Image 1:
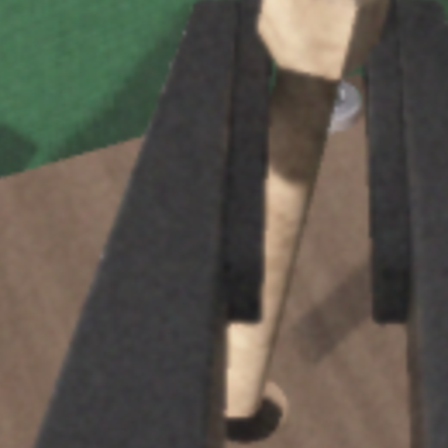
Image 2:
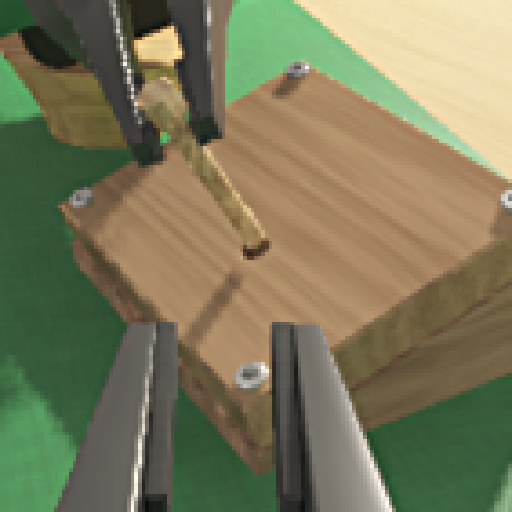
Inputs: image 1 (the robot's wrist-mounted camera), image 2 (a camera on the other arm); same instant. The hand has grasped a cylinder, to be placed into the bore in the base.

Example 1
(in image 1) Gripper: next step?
Tilt the cylinder's rear end 13° left and 3° to the near side, pivoting on its leading end. Shift the cylinder 0.8 mm right. Then push it straight in.

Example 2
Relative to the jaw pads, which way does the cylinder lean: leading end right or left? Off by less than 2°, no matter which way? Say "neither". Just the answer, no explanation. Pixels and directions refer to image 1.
left
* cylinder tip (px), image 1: (235, 397)
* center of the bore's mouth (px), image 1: (246, 409)
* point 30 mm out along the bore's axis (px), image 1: (216, 175)
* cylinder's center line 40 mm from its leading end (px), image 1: (318, 31)
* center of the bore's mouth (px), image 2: (254, 247)
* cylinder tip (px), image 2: (255, 239)
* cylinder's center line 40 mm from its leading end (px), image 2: (166, 111)
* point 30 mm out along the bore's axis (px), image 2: (218, 137)
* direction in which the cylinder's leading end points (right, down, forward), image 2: [0.45, 0.49, 0.74]
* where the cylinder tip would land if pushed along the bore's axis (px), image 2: (257, 246)
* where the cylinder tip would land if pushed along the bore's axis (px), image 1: (237, 411)
